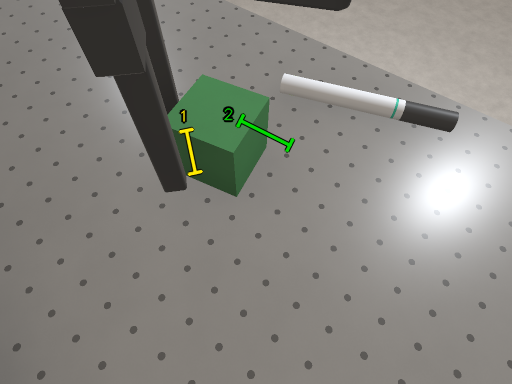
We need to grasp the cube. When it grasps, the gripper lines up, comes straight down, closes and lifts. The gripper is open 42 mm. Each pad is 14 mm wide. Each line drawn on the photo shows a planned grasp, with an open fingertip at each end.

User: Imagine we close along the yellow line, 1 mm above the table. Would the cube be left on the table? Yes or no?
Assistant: Yes
